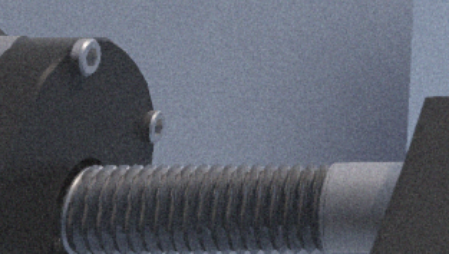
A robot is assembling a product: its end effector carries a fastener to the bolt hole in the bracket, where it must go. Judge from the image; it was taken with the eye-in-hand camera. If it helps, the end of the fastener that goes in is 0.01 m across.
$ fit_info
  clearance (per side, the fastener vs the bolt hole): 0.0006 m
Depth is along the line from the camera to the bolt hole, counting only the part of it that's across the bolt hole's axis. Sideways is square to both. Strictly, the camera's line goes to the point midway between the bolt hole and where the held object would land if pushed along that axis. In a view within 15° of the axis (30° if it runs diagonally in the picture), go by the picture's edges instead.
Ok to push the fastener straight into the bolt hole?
Yes. It's lined up and straight, so slide it straight in.
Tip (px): [81, 210]
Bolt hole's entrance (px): [81, 207]
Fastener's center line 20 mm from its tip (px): [252, 207]
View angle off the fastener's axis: 62 deg
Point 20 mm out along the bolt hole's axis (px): [251, 207]

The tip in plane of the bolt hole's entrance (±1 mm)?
Yes
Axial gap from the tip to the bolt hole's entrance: 0.2 mm
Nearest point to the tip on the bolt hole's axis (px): [83, 207]
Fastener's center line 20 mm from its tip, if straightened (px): [252, 210]
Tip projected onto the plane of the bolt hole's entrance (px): [79, 210]
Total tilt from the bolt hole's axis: 1 deg
